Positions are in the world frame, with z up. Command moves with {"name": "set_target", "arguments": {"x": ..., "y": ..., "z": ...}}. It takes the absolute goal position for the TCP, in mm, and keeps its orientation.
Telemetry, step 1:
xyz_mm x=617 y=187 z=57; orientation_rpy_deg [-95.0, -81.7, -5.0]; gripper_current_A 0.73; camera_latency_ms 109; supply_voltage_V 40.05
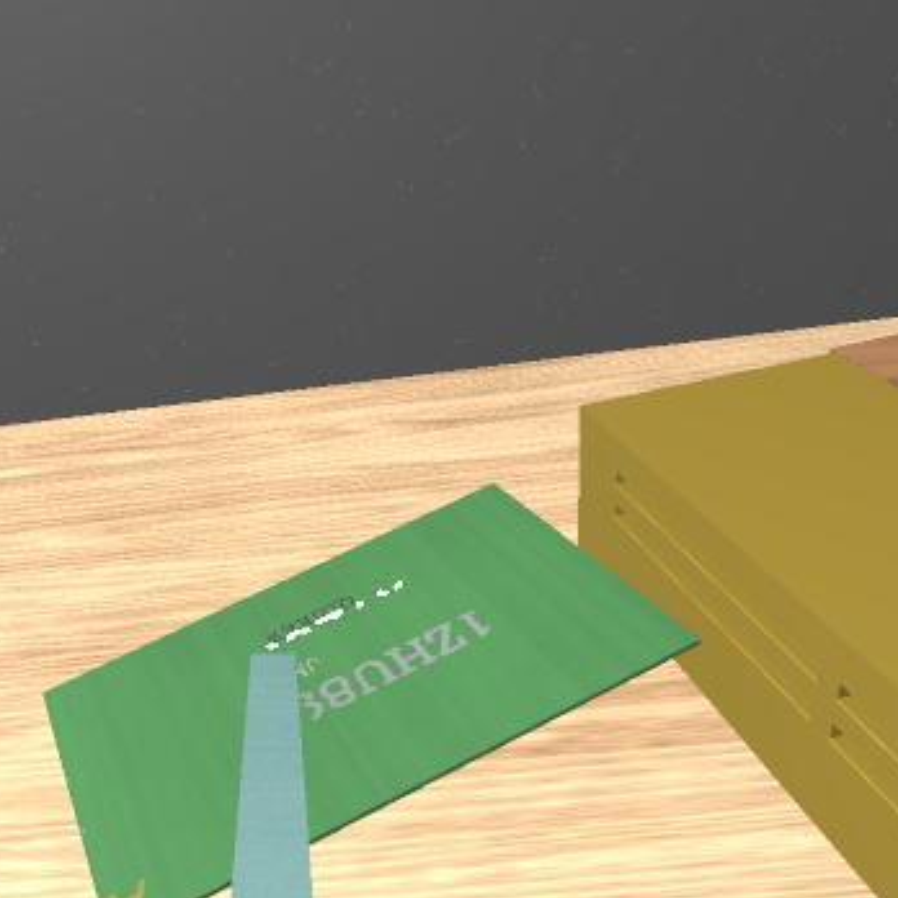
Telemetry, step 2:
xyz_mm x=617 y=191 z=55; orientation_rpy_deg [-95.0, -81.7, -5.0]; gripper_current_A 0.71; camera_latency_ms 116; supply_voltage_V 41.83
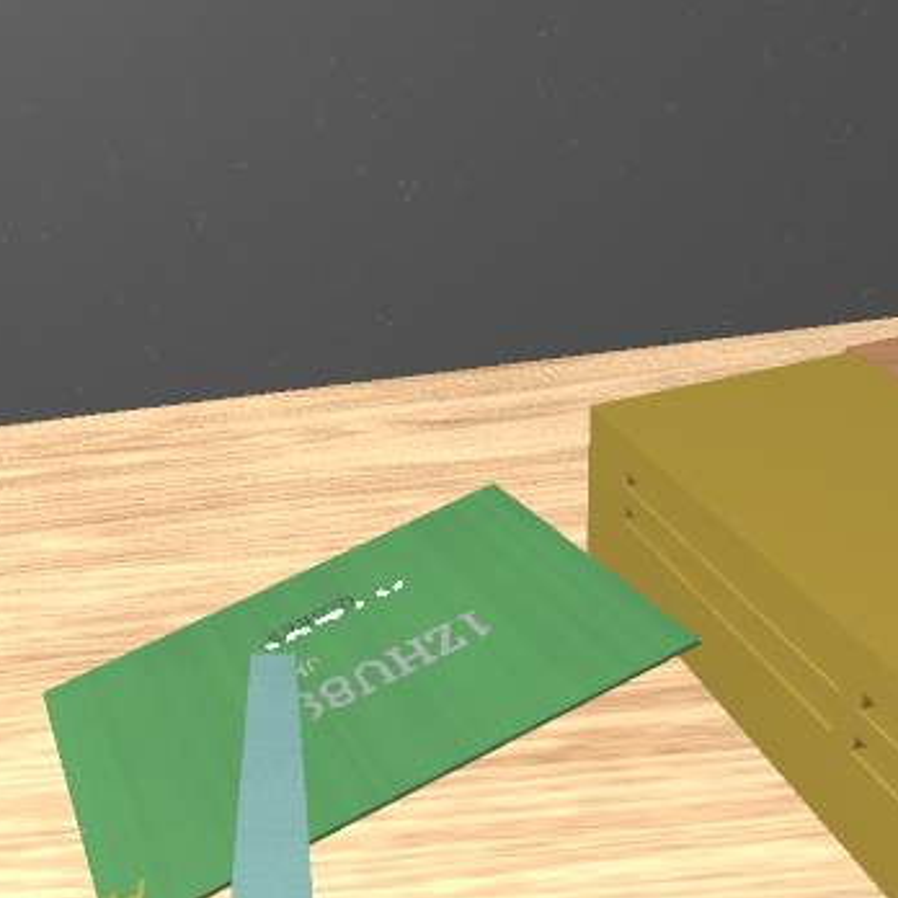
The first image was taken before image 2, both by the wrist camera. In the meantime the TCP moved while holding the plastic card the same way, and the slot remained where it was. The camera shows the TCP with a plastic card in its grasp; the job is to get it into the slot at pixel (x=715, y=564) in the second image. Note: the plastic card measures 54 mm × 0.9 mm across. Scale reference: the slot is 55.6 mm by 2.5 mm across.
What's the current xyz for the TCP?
x=617 y=191 z=55
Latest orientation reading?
[-95.0, -81.7, -5.0]
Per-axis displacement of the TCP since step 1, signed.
x=0 y=4 z=-2
